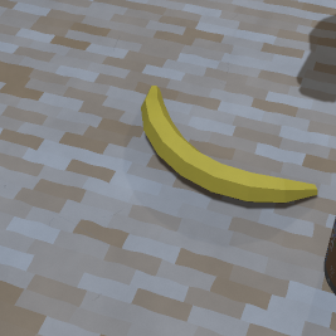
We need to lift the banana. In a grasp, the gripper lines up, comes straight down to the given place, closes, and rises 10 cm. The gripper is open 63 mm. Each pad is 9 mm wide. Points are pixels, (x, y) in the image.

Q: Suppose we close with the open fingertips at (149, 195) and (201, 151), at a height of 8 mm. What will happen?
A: It's held firmly, and lifts cleanly.
